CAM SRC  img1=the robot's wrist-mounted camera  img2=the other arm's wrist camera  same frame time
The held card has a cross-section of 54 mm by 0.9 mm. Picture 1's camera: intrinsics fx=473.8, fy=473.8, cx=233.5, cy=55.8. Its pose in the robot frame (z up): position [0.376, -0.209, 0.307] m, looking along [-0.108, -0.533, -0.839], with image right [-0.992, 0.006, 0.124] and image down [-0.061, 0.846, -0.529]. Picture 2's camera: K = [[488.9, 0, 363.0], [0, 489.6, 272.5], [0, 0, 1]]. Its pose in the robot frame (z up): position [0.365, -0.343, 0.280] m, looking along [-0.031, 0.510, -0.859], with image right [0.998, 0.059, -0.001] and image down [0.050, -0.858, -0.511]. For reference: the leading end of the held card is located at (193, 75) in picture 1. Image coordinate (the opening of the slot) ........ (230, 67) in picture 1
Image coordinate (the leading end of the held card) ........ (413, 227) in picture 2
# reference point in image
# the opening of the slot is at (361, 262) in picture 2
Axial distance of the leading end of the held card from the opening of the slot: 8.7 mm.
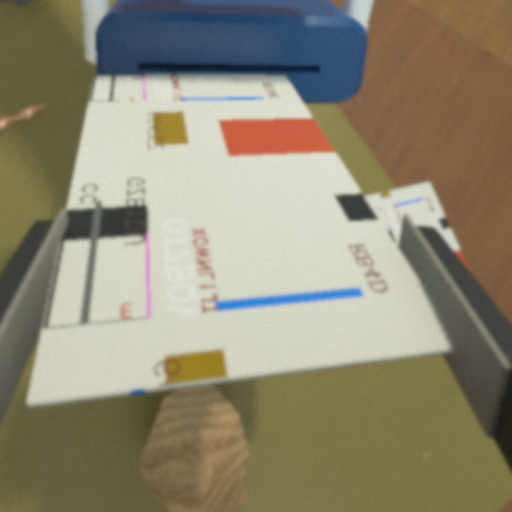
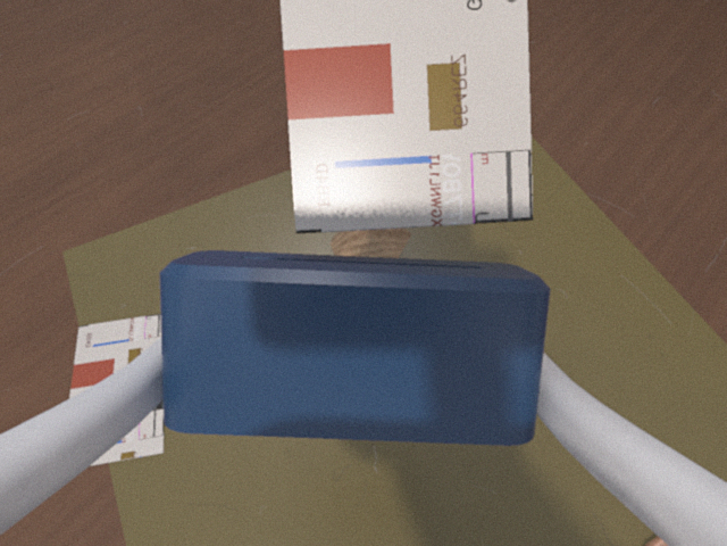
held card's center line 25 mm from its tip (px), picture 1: (203, 120)
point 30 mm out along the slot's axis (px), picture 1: (240, 107)
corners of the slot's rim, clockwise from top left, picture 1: (138, 62), (320, 65), (319, 73), (138, 70)
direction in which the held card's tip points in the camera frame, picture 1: [-0.18, -0.39, 0.91]
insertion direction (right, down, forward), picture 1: [-0.08, -0.30, 0.95]
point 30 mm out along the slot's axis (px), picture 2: (367, 128)
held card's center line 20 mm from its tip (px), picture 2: (409, 138)
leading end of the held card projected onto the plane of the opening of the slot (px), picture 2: (411, 264)
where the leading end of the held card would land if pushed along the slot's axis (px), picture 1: (193, 66)

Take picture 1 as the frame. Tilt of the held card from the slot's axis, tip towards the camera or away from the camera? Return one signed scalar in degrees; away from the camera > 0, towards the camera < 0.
-6

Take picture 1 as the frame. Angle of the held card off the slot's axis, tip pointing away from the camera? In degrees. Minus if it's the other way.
-6

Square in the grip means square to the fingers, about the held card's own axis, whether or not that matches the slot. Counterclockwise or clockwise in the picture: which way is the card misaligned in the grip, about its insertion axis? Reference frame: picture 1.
clockwise

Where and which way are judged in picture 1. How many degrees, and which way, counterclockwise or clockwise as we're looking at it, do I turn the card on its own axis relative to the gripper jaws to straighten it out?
2 degrees counterclockwise

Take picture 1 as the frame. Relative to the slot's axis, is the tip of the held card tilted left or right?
left

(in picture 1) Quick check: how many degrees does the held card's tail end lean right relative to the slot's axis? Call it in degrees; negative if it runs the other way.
5

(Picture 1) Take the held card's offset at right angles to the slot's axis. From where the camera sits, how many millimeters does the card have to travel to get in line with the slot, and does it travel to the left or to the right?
11 mm, to the right

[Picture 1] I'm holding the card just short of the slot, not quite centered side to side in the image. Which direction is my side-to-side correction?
Rightward.

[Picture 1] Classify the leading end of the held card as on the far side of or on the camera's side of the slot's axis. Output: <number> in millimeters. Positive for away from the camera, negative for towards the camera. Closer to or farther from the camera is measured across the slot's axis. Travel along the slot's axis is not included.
-2

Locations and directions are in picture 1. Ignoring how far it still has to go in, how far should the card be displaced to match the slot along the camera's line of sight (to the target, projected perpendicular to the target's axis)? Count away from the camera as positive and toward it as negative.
+2 mm
